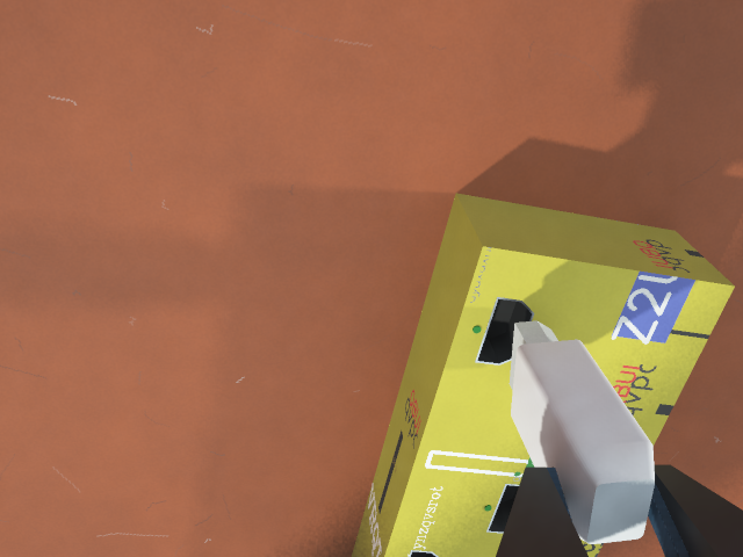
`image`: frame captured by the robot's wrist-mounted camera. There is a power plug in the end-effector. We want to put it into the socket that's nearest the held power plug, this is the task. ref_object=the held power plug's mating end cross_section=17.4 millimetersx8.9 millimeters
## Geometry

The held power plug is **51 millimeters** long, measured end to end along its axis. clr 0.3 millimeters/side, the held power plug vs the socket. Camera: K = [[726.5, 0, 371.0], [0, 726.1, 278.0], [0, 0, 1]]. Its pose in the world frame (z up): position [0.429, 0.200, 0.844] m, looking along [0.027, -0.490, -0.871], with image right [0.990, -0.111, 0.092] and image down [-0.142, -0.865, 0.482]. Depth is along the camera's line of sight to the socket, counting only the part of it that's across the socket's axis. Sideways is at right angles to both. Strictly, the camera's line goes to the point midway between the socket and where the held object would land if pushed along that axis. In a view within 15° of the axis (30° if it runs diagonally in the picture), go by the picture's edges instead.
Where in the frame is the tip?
(529, 351)

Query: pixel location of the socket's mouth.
(506, 333)

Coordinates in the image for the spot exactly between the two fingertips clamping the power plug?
(594, 474)

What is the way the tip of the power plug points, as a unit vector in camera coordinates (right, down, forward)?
[-0.12, -0.47, 0.87]

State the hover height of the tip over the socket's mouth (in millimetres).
5.6

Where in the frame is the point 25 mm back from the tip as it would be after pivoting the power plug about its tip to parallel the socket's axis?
(564, 420)

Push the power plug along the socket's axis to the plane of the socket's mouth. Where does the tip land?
(523, 338)

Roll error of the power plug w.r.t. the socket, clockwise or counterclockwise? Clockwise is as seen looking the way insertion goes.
counterclockwise

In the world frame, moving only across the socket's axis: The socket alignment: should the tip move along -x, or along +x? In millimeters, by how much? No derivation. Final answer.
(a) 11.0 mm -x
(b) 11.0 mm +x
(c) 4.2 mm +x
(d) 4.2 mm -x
d

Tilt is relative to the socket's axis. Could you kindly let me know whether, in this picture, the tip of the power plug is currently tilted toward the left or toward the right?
The tip is tilted toward the left.

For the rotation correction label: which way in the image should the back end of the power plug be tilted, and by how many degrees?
Left, 2°

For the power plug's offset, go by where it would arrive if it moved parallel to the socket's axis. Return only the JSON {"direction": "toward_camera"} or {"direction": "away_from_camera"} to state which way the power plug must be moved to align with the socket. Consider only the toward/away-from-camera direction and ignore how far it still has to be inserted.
{"direction": "toward_camera"}

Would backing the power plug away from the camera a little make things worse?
Yes

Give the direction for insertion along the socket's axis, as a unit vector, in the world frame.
[0.00, 0.00, -1.00]

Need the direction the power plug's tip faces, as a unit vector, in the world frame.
[-0.03, -0.01, -1.00]

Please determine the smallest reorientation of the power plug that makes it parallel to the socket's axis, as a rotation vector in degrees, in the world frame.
[1, -2, 0]

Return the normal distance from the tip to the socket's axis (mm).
4.9
